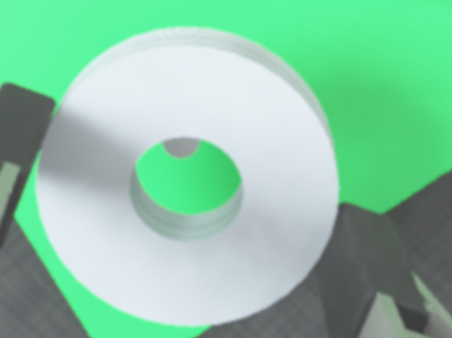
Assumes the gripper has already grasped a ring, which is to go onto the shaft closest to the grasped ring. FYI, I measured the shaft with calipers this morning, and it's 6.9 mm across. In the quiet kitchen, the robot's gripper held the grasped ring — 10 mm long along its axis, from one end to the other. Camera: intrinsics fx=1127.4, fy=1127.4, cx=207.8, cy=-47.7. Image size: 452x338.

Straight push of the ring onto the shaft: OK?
Not yet. Swing the ring's tail end 6° right and 15° up in the image, pivoting on its leading end. Then slide it straight on.
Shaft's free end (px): (180, 139)
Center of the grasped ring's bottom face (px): (190, 164)
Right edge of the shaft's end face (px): (200, 139)
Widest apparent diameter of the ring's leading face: 287 px
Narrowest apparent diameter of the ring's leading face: 264 px
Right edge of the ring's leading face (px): (334, 169)
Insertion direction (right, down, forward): [-0.05, 0.03, 1.00]
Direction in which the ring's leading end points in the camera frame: [0.05, -0.23, 0.97]
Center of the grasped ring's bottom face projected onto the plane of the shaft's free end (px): (189, 158)
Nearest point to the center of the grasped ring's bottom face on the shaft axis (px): (181, 144)
